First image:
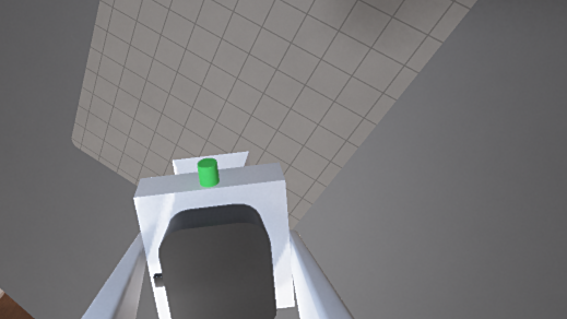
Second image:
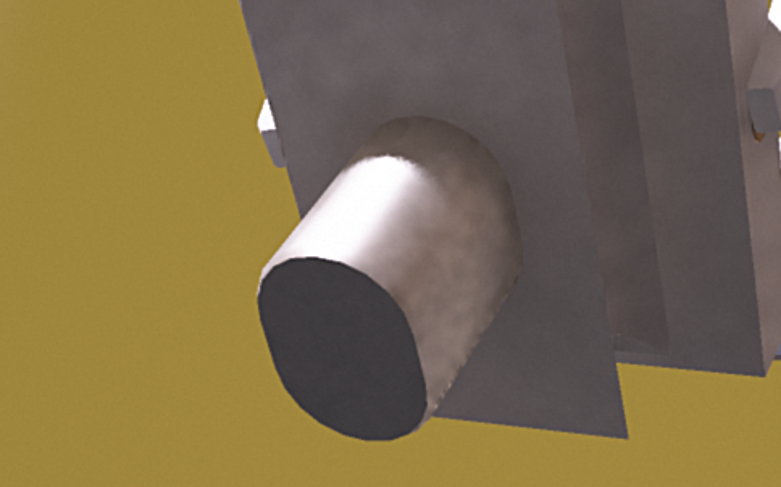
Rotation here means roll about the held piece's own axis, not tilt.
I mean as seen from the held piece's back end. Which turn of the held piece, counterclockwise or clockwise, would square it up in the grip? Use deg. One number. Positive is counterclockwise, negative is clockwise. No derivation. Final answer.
-7
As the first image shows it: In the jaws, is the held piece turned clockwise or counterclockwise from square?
Counterclockwise
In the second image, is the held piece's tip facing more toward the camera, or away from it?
Toward
